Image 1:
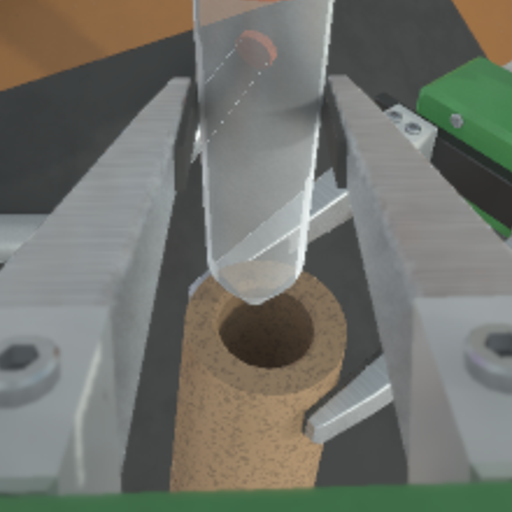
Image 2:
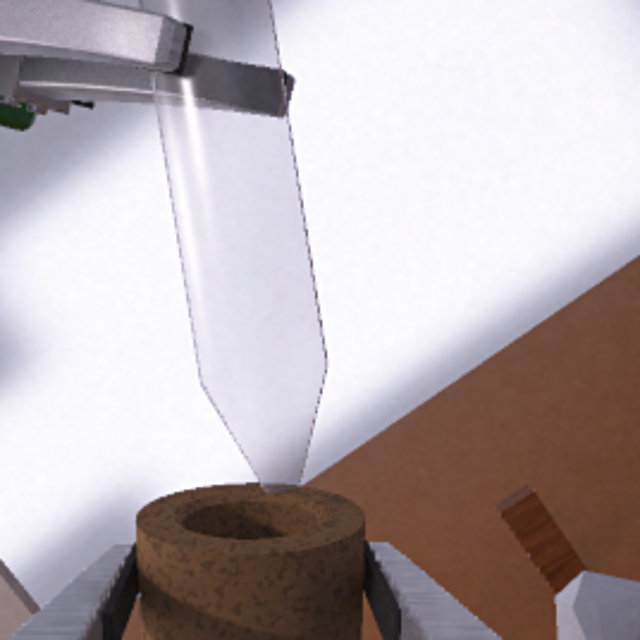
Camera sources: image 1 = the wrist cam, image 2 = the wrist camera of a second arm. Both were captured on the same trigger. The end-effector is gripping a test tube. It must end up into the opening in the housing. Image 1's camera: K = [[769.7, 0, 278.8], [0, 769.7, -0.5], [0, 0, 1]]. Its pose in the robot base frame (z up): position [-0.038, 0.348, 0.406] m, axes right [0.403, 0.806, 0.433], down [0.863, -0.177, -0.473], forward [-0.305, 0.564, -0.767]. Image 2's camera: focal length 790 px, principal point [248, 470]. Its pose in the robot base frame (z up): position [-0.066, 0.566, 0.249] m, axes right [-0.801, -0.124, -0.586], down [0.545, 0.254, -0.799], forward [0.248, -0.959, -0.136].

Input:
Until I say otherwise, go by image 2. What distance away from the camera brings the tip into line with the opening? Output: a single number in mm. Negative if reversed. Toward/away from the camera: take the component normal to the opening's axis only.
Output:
0
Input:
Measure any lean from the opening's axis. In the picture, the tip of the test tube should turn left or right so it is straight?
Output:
left
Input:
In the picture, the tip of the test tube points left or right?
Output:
right
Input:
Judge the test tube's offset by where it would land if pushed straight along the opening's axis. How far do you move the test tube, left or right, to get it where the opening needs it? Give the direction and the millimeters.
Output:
6 mm left
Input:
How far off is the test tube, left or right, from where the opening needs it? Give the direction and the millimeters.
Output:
6 mm right
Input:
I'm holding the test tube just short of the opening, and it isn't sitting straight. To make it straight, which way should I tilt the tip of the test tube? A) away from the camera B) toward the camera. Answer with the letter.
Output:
A
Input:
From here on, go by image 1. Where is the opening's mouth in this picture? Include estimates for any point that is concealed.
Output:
[266, 321]
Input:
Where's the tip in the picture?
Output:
[254, 294]
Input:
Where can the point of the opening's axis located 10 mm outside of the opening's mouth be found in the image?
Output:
[271, 292]
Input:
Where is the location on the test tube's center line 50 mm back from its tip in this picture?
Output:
[258, 175]
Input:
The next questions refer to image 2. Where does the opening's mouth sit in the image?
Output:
[250, 513]
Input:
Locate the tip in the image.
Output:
[282, 491]
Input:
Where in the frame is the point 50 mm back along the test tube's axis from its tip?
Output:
[236, 202]
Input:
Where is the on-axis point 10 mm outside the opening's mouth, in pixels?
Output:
[249, 457]
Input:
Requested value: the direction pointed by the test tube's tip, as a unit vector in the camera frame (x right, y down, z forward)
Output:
[0.16, 0.99, 0.01]
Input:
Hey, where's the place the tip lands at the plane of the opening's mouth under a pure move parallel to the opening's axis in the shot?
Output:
[282, 514]
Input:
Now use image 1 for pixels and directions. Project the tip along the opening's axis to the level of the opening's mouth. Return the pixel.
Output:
[253, 305]
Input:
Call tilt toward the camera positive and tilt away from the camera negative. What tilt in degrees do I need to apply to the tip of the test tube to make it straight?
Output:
+16°
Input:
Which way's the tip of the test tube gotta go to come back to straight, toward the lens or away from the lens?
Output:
Toward
